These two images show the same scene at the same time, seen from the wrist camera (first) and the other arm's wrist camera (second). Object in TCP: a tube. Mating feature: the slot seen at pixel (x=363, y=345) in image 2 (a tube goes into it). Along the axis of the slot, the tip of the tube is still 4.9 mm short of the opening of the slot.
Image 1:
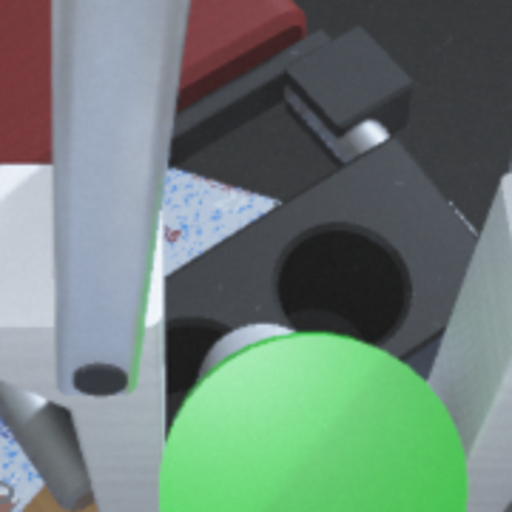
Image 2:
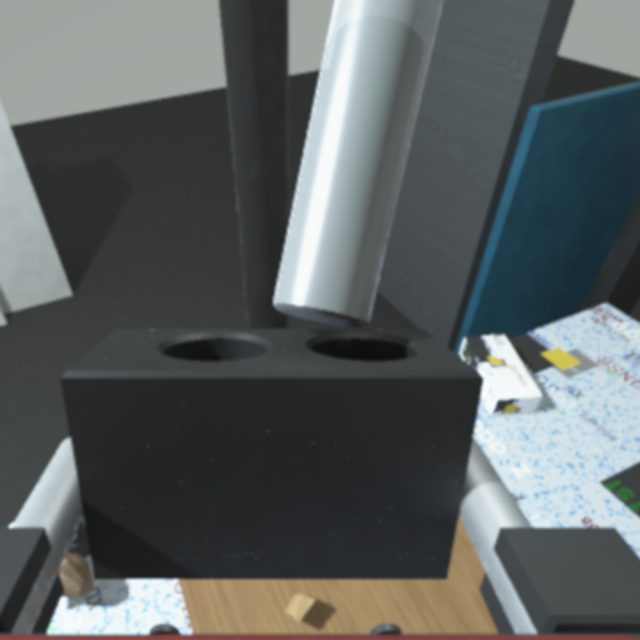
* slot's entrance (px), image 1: (191, 385)
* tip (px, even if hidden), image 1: (262, 389)
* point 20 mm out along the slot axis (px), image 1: (191, 357)
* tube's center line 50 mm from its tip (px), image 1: (276, 416)
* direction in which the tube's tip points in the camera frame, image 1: [0.03, -0.23, 0.97]
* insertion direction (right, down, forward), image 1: [0.01, 0.11, 0.99]
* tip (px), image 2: (319, 318)
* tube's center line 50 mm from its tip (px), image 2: (363, 118)
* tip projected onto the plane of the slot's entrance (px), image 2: (319, 336)
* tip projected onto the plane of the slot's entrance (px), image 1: (261, 396)
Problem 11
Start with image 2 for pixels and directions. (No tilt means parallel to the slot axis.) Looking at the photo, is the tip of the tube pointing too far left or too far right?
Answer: It's pointing too far left.
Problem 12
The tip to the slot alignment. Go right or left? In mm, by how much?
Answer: right, 11.6 mm
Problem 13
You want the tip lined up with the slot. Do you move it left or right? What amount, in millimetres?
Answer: right, 11.6 mm
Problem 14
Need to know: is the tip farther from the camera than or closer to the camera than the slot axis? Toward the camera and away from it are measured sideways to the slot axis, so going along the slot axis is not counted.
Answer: farther
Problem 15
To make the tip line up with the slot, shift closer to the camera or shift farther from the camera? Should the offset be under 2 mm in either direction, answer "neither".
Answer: closer
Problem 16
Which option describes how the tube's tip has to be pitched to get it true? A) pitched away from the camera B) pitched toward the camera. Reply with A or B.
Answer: A
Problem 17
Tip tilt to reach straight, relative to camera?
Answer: 17.2° away from the camera.
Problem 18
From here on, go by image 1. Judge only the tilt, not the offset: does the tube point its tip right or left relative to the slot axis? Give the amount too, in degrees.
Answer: right, 1.0°
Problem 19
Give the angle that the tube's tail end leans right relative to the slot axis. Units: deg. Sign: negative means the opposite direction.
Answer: -1.0
